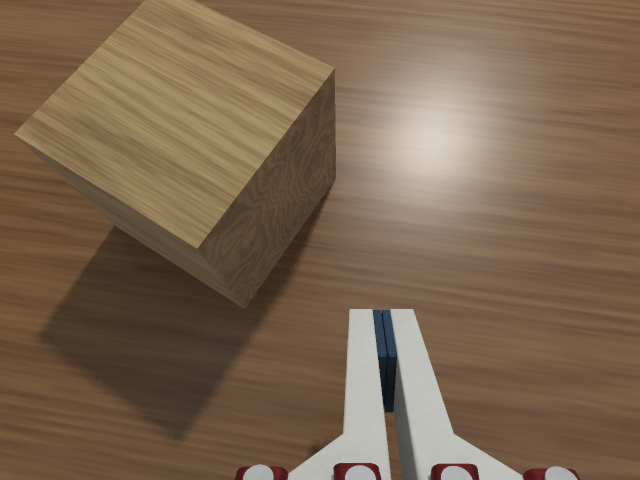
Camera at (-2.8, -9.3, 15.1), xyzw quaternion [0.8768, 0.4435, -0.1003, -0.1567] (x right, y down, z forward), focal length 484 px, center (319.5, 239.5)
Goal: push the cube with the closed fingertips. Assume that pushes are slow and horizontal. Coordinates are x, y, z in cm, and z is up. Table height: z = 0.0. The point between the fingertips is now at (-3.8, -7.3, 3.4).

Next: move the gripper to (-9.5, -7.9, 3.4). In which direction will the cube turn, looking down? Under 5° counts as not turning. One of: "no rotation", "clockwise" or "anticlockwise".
no rotation
